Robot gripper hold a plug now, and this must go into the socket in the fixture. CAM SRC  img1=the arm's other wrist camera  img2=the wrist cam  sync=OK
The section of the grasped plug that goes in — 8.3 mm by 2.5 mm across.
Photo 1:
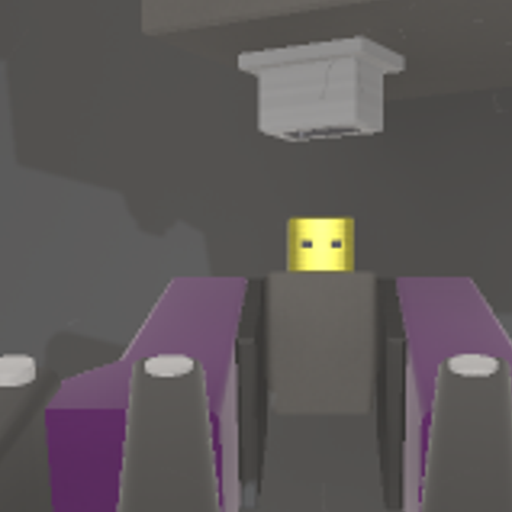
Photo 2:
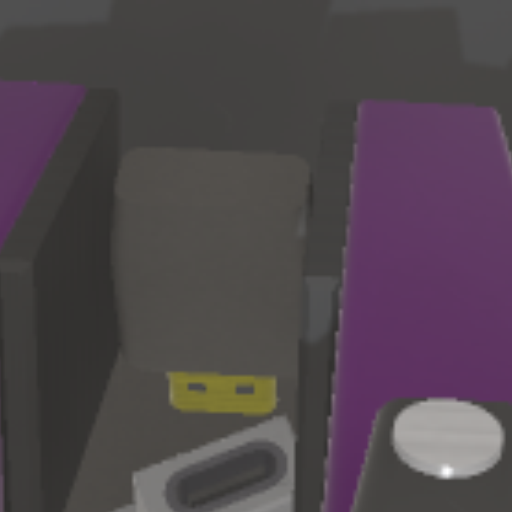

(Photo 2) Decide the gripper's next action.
Twist the plug 28° counterclockwise, as seen from its back end. Then push it straight in.
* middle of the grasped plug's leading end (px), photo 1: (321, 218)
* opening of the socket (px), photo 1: (321, 132)
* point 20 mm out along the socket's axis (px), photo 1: (322, 289)
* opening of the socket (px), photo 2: (226, 478)
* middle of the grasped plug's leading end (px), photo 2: (223, 400)
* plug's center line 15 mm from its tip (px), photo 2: (217, 274)
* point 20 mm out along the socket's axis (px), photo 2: (219, 325)
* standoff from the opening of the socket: 11 mm
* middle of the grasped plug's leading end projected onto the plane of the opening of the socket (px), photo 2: (227, 480)
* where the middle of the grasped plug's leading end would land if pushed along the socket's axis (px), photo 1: (321, 132)
